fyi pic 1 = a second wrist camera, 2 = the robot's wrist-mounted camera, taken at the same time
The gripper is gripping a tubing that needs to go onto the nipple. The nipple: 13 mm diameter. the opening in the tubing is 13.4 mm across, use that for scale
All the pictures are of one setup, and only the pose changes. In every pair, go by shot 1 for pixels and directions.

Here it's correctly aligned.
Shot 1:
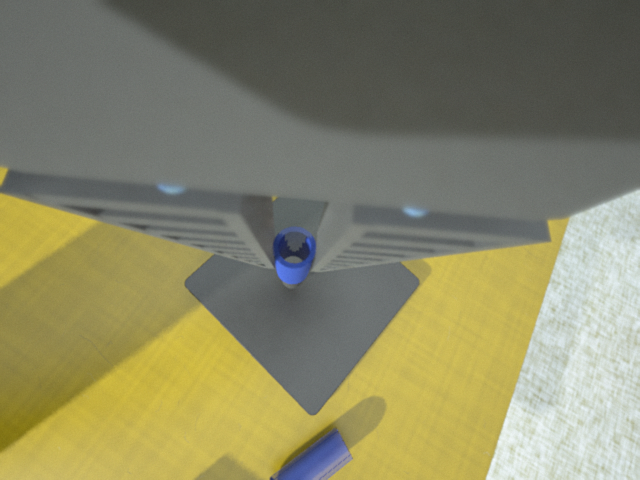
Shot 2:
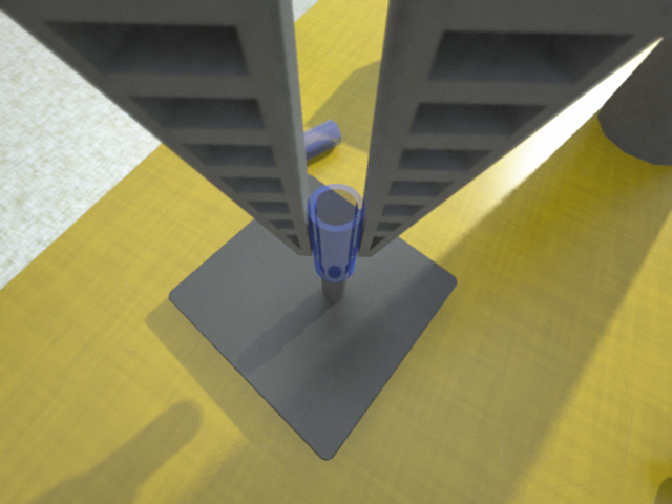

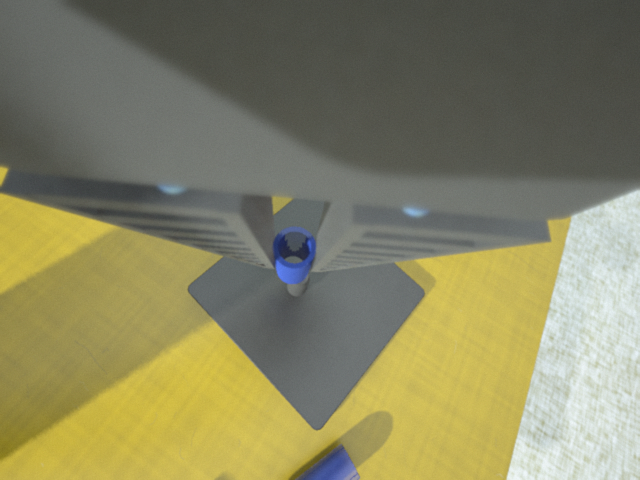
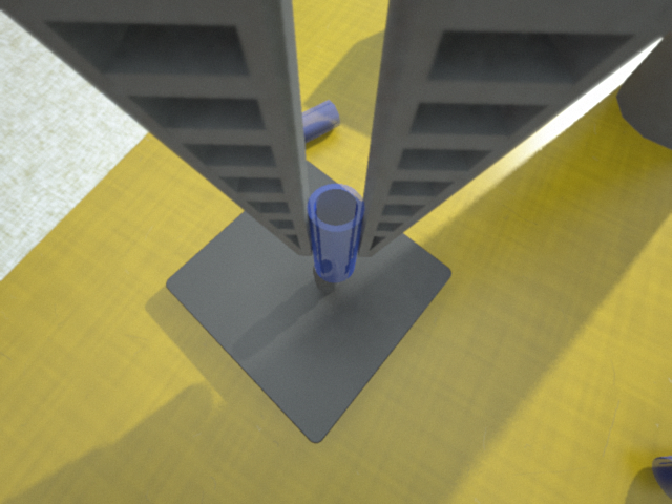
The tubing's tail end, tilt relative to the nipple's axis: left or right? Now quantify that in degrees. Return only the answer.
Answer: 0°
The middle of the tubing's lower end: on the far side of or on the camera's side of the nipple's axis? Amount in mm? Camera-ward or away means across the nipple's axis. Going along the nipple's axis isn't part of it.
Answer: 1.2 mm to the far side
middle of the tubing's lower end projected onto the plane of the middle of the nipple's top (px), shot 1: (292, 272)

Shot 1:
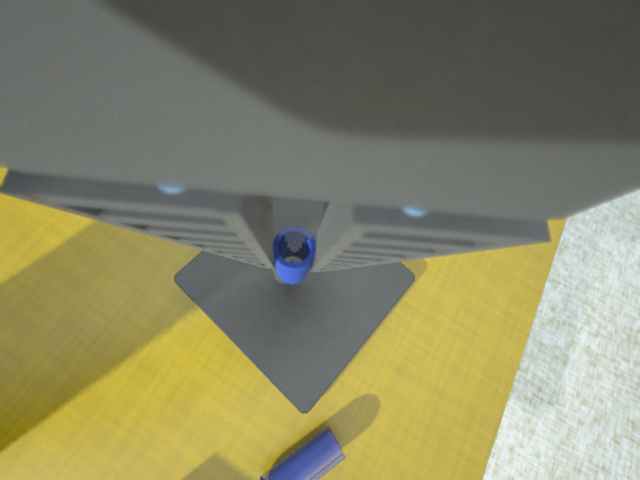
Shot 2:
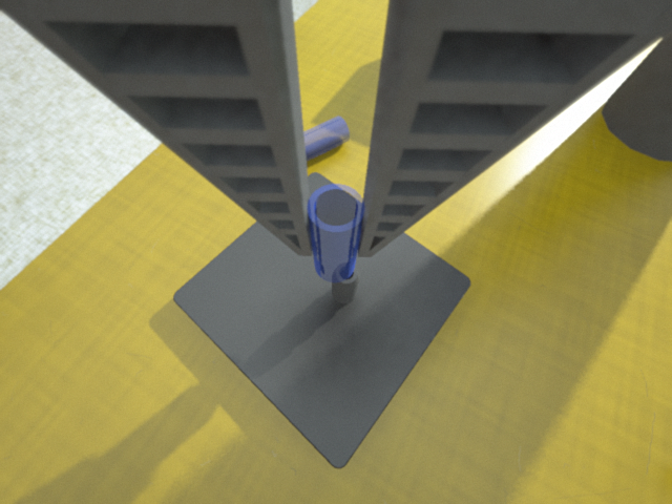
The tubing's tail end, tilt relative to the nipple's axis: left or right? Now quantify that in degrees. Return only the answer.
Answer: 0°
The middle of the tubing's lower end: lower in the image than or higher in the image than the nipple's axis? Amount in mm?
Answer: 2.4 mm lower
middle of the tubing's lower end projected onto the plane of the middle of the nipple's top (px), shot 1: (292, 269)

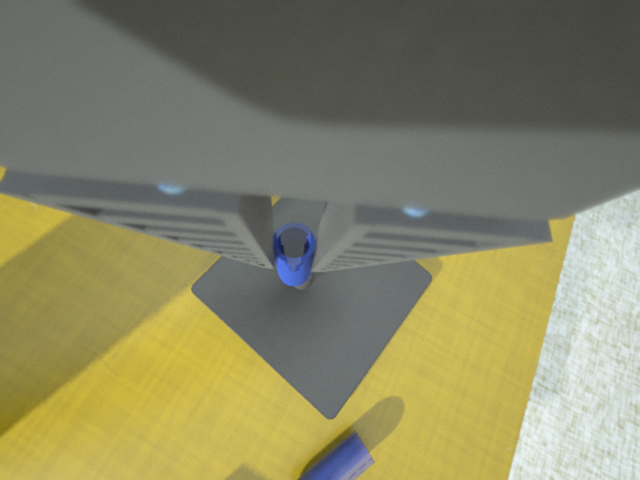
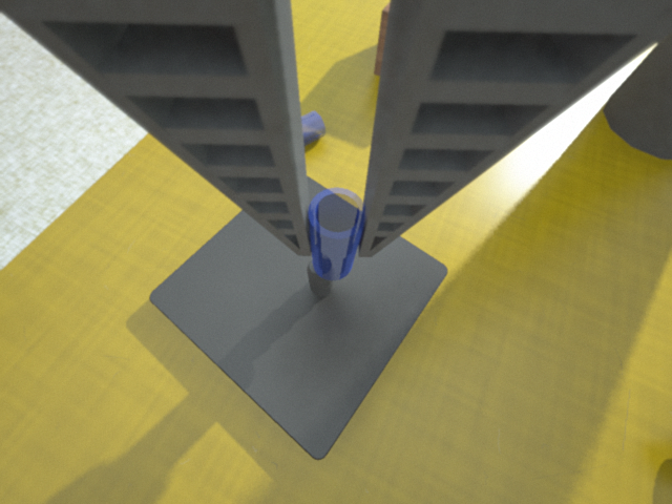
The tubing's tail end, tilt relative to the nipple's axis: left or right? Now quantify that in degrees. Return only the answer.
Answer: 2° left
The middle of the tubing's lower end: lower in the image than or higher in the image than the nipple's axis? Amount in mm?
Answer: 0.2 mm higher
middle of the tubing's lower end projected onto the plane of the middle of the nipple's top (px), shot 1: (294, 271)
